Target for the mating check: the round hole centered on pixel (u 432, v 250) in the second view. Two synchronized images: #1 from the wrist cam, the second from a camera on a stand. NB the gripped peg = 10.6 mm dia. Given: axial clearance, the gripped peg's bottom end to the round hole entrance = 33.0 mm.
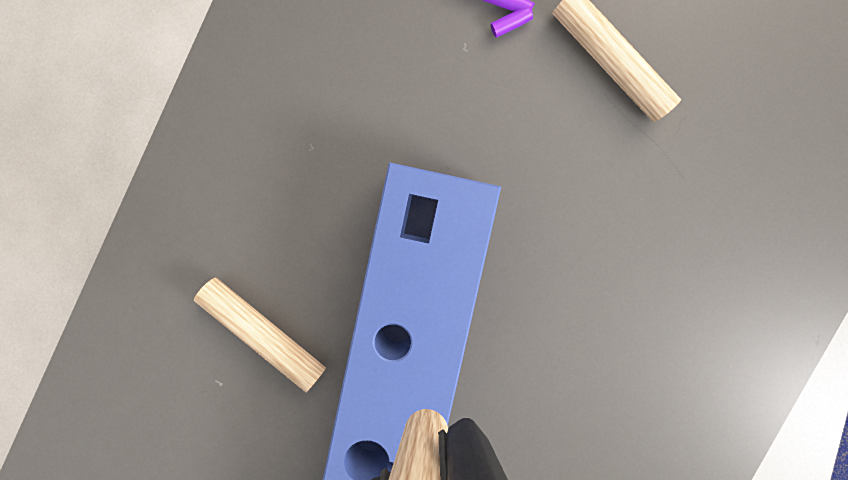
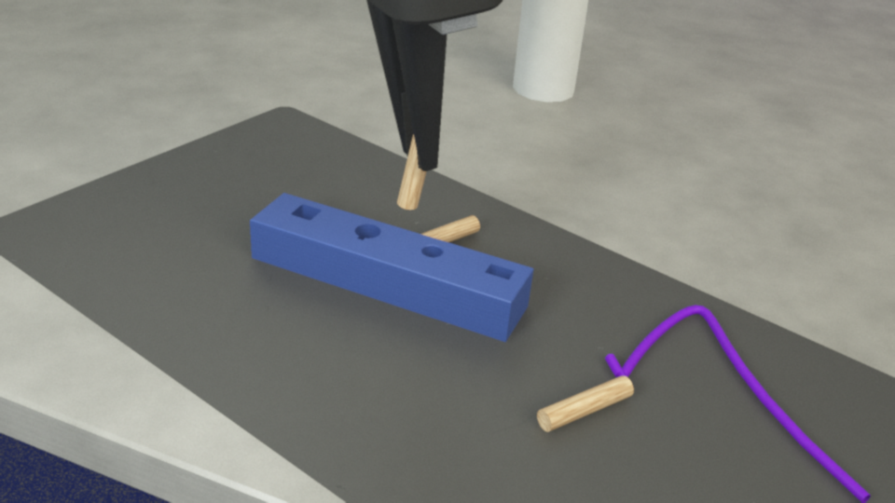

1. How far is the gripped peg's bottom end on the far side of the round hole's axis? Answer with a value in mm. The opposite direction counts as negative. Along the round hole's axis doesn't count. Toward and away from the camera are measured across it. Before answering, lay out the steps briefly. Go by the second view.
The second view: tip at (407,203), round hole at (432,250)
The first view: tip at (426,431), round hole at (392,342)
Let g be the gap along the axis, d the offset away from the second view's camera, and s the offset to the right in the second view
s ≈ -14.5 mm
In the second view it looks 22.7 mm out along the axis: 0.83 g + 0.56 d + 0.01 s = 22.7
In the first view it looks 14.2 mm across the axis (right is positive): -0.88 d - 0.47 s = 14.2
Solving: g = 33.2 mm, d = -8.4 mm
Answer: -8.4

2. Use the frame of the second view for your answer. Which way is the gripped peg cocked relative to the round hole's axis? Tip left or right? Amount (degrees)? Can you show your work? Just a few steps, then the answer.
Tip at (407,203)
20 mm back along its center line: (415,170)
If it were straight, that would be at (409,169)
The difference has a component of 6.5 px right
At about 2.03 px/mm, that's 6.5 / 2.03 = 3.2 mm
Its back end leans asin(3.2 / 20) = 9° that way, so its tip points left
Answer: 9° left

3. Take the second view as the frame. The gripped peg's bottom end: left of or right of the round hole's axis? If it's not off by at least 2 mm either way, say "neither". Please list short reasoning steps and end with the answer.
Tip at (407,203), round hole at (432,250)
Gap along the axis ≈ 33.0 mm
Pushed straight in, it lands at (404,257)
Its miss has a component of 27.5 px left
Scale that way ≈ 1.89 px/mm
Offset = 27.5 / 1.89 = 14.6 mm
Answer: Left
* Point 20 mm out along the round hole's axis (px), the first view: (386,362)
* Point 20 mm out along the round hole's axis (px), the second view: (434,219)
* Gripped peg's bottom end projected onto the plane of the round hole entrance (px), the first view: (428,383)
